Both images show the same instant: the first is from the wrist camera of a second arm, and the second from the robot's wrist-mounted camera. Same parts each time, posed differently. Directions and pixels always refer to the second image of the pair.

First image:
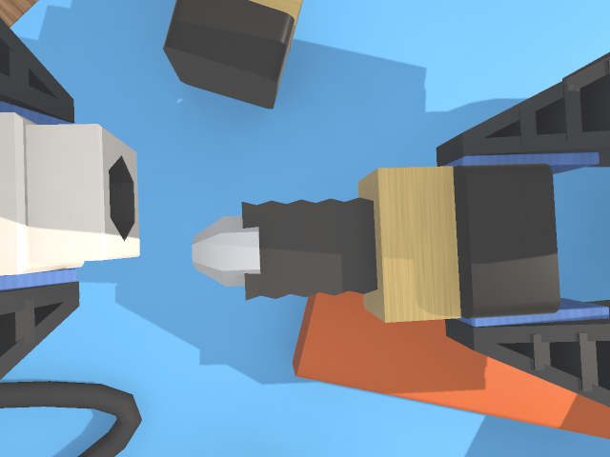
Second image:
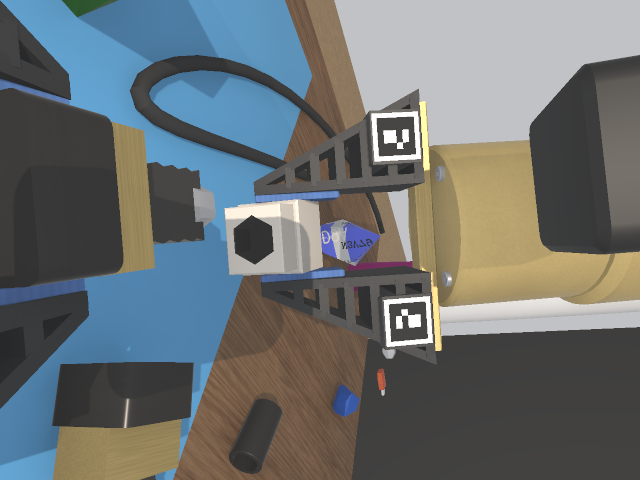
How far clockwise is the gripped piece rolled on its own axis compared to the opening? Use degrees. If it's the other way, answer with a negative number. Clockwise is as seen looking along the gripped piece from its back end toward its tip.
0
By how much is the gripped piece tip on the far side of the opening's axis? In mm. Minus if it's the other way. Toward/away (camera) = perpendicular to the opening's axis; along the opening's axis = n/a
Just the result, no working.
9
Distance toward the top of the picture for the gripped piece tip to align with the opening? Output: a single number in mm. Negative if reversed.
-10
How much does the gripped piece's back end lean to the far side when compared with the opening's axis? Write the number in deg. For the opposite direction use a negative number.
-1
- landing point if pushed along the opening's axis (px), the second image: (225, 208)
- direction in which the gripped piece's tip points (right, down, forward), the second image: [0.31, -0.04, 0.95]

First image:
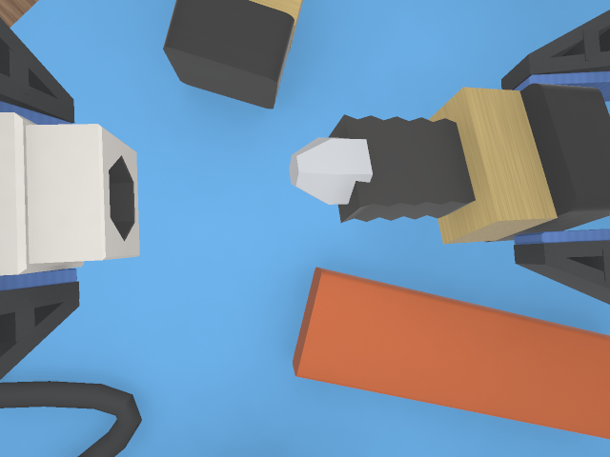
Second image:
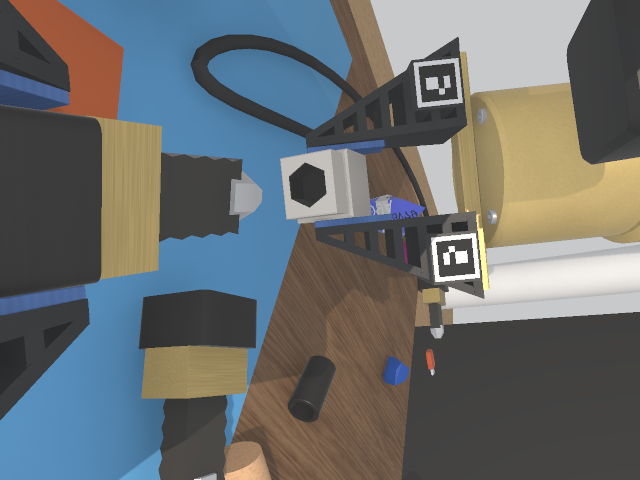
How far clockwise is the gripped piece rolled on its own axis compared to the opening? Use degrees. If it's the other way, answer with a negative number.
14
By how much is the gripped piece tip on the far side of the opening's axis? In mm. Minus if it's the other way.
1
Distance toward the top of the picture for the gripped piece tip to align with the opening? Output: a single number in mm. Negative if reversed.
5
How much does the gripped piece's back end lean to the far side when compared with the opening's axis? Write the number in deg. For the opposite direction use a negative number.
12
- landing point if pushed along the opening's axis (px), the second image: (303, 198)
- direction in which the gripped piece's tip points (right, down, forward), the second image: [0.59, -0.08, 0.80]

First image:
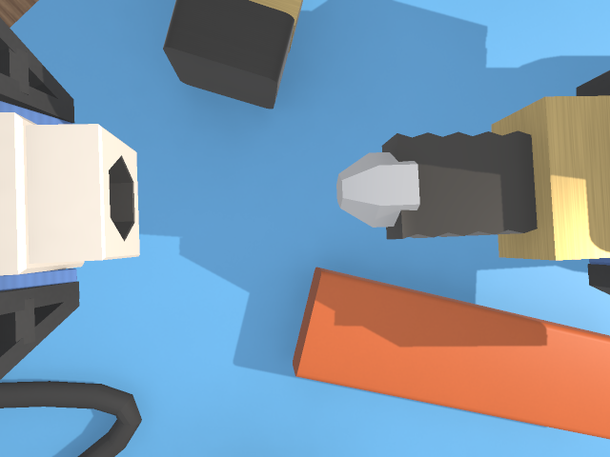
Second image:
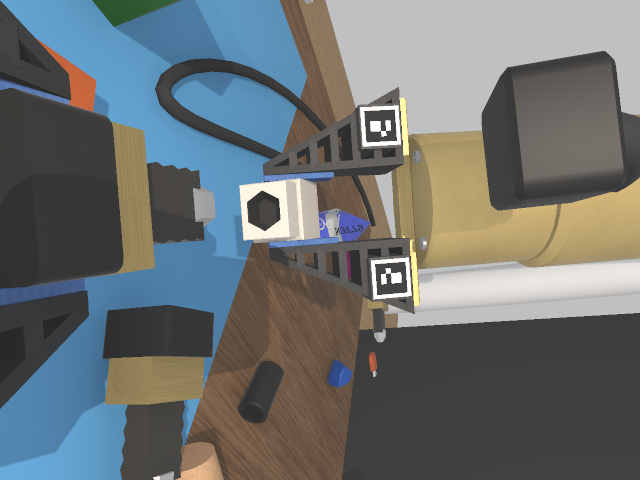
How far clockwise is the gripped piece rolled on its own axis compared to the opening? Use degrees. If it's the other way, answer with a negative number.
0
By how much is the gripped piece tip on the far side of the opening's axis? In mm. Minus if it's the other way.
0
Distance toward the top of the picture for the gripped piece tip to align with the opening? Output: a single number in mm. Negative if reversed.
0
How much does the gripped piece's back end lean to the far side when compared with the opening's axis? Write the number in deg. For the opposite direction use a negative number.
0
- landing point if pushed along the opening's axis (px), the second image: (263, 210)
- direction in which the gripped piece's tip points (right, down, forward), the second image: [0.31, -0.04, 0.95]
